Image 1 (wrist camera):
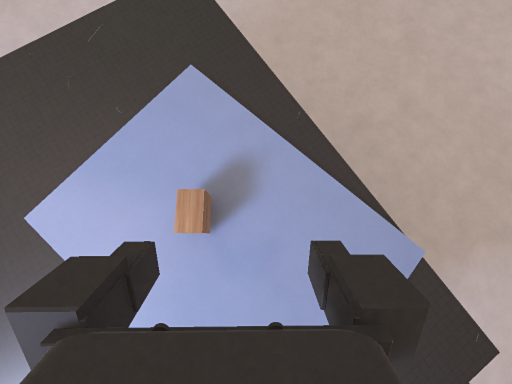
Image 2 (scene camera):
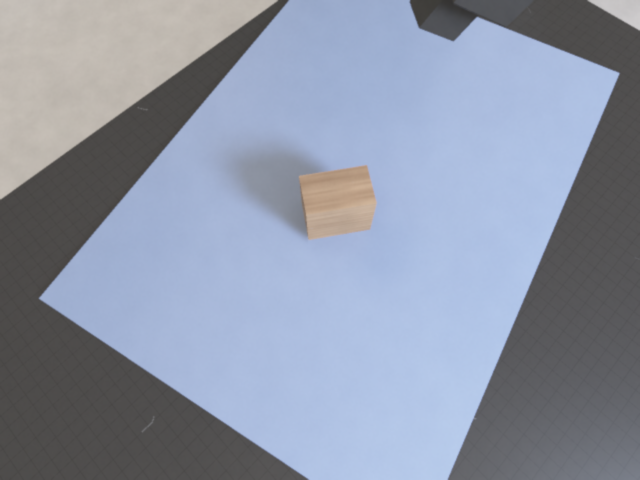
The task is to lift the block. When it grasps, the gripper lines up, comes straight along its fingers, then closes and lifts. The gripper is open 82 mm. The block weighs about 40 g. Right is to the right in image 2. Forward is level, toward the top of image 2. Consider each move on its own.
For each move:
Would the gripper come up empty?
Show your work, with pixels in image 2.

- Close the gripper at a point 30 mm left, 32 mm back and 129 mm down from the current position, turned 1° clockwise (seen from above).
Open fingertips: (324, 108) and (346, 203)
Their height above the table: 38 mm
Way in: a finger hits the block at (372, 203).
Answer: Yes.

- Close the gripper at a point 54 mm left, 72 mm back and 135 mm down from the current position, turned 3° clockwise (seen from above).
Open fingertips: (295, 157) and (310, 260)
Their height above the table: 32 mm
Way in: clear.
The fingers overlap it by 22 mm from their tips.
Width at the pads: 30 mm
Once gripped, the pads press on it head-on.
Weight: about 40 g
Center of mass: (336, 204)
The pads can hold that.
Answer: No.

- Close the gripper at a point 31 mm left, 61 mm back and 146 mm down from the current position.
Open fingertips: (323, 153) and (345, 250)
Their height above the table: 21 mm
Way in: clear.
The fingers overlap it by 34 mm from their tips.
Width at the pads: 30 mm
Once gripped, the pads press on it head-on.
Weight: about 40 g
Center of mass: (336, 204)
The pads can hold that.
Answer: No.

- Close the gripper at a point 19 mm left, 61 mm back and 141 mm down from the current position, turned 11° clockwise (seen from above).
Open fingertips: (348, 148) and (351, 248)
Their height above the table: 26 mm
Way in: clear.
The fingers overlap it by 25 mm from their tips.
Width at the pads: 34 mm
Once gripped, the pads press on it head-on.
Weight: about 40 g
Center of mass: (336, 204)
The pads can hold that.
Answer: No.

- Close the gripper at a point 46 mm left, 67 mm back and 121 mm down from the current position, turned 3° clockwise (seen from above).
Open fingertips: (304, 140) and (320, 246)
Their height above the table: 46 mm
Way in: clear.
The fingers overlap it by 6 mm from their tips.
Width at the pads: 30 mm
Once gripped, the pads press on it head-on.
Weight: about 40 g
Center of mass: (336, 204)
The pads can hold that.
Answer: No.

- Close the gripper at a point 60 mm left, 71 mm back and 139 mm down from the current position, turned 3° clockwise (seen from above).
Open fingertips: (286, 159) and (300, 261)
Their height above the table: 28 mm
Way in: clear.
The fingers overlap it by 26 mm from their tips.
Width at the pads: 30 mm
Once gripped, the pads press on it head-on.
Weight: about 40 g
Center of mass: (336, 204)
The pads can hold that.
Answer: No.
